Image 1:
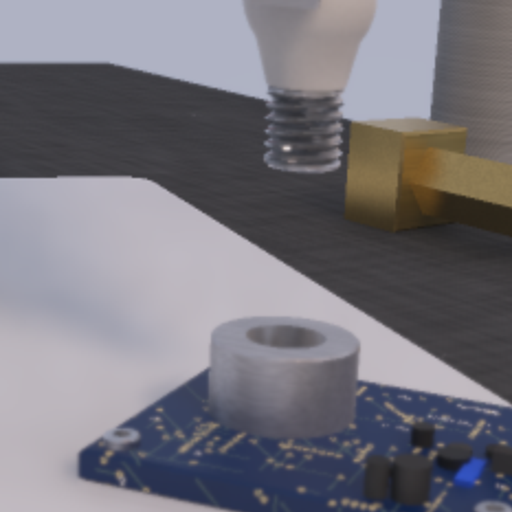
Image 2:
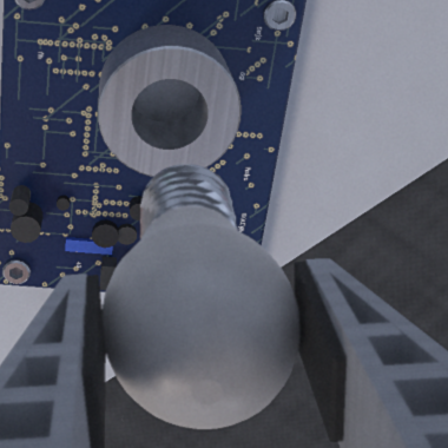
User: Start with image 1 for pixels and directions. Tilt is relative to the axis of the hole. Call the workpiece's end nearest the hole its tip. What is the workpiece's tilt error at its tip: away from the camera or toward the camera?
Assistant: The tip is off by 2° away from the camera.

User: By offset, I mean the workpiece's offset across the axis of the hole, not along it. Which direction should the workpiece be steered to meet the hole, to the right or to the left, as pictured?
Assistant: It should be steered to the left.

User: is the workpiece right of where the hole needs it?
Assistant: yes
